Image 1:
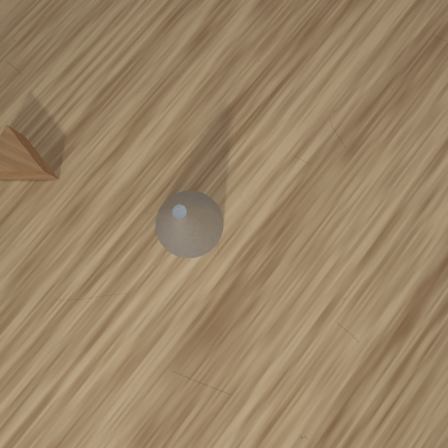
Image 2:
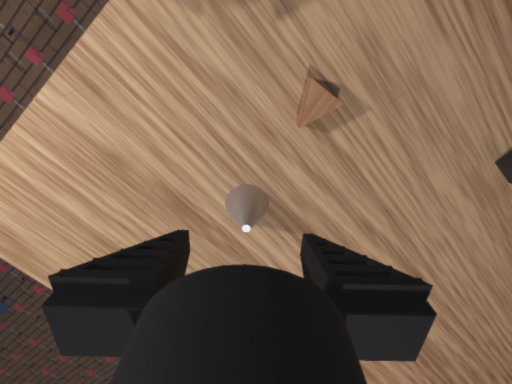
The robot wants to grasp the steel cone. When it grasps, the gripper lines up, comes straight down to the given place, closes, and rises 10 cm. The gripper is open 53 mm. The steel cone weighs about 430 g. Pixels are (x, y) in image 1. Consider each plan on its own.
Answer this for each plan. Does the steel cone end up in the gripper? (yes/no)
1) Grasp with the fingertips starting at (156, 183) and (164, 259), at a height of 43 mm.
no
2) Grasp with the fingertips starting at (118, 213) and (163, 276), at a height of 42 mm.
no
